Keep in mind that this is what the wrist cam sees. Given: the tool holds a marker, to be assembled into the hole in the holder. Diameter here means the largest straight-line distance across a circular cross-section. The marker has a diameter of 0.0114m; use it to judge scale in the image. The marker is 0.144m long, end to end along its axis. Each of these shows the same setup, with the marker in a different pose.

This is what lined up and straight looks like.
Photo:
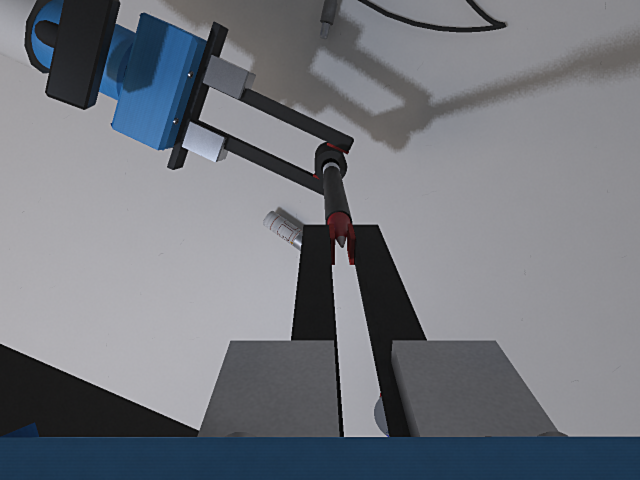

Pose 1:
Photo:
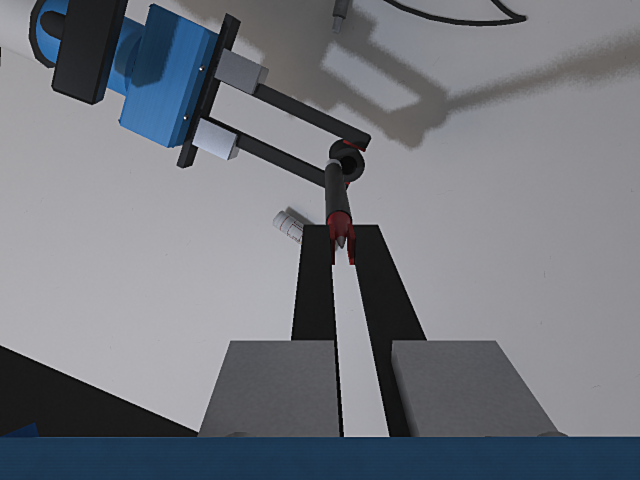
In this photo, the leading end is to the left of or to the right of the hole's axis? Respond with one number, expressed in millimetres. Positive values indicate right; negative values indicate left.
-10.1

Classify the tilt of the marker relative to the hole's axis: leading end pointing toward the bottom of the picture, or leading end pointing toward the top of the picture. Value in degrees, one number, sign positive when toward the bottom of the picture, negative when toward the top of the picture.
-1

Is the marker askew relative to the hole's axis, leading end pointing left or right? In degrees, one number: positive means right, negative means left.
0

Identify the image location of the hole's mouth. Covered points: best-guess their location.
x=347, y=165
